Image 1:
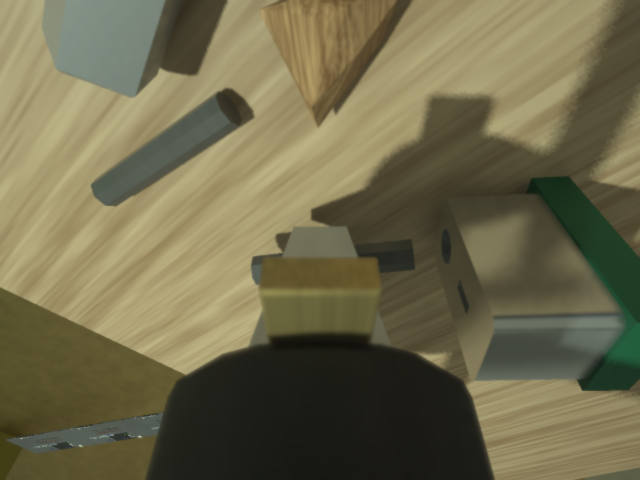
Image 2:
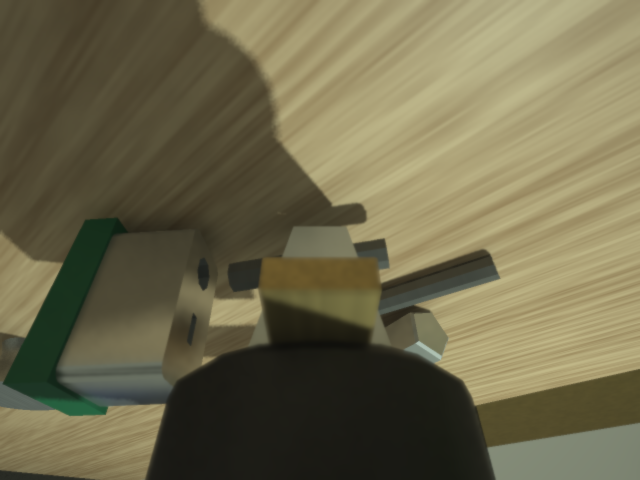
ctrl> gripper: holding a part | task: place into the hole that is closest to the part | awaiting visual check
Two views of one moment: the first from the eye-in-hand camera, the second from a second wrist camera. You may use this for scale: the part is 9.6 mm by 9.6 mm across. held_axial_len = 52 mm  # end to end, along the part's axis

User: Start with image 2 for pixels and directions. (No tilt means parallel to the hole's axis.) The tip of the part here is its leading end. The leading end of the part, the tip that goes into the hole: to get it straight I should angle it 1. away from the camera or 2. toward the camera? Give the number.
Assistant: 2
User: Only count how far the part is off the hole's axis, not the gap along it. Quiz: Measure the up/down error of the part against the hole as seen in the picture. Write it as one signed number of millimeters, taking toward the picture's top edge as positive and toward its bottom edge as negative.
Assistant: -1.7 mm
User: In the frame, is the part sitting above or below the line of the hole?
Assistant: Below
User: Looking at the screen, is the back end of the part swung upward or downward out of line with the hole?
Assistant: upward
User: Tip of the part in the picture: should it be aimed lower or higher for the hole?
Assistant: higher
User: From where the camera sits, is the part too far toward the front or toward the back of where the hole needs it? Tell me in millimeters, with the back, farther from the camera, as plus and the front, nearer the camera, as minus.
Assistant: -1.8 mm
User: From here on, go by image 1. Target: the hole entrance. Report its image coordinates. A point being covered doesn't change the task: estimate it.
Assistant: (446, 246)
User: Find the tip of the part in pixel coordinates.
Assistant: (412, 254)
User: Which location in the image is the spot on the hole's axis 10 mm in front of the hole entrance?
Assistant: (414, 247)
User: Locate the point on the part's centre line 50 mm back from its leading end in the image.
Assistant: (262, 269)
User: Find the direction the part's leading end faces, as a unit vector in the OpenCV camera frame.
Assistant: [0.98, -0.11, -0.17]
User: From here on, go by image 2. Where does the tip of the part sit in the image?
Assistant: (233, 277)
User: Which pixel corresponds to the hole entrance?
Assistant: (203, 274)
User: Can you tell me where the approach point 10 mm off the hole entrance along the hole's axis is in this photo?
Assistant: (232, 272)
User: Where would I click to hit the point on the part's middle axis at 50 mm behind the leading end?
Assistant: (380, 254)
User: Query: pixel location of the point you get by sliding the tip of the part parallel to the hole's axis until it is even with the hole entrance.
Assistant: (201, 279)
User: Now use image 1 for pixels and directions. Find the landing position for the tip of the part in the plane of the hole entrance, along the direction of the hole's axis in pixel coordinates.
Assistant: (447, 252)
